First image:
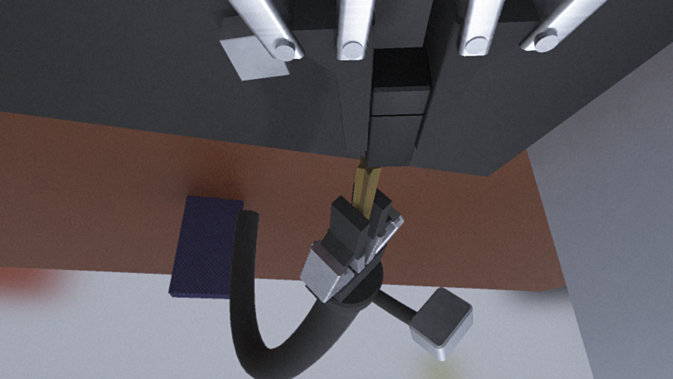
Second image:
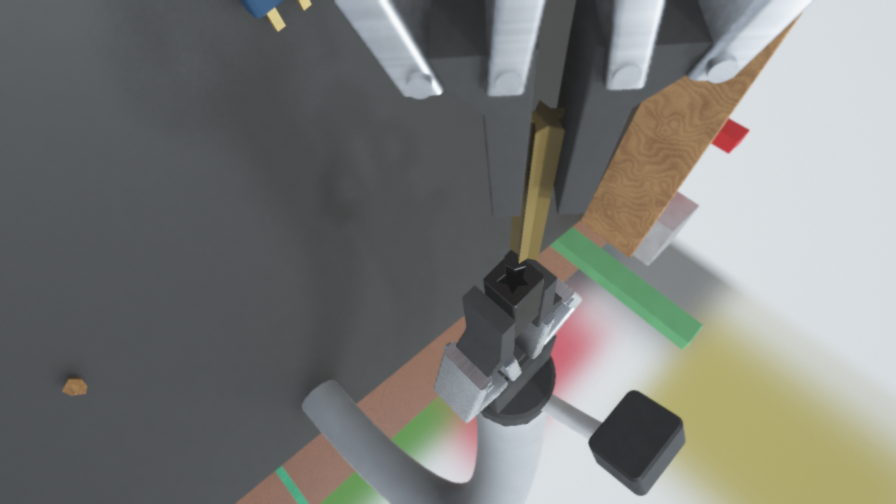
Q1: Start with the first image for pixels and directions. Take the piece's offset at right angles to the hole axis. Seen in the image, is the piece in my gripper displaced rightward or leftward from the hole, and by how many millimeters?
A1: Leftward, 6 mm
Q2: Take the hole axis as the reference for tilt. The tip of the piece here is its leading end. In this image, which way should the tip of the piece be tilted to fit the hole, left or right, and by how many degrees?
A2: Left, 2.6 degrees
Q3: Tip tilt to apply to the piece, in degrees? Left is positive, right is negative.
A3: +2.6°
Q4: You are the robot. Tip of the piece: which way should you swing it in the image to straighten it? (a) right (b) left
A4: b
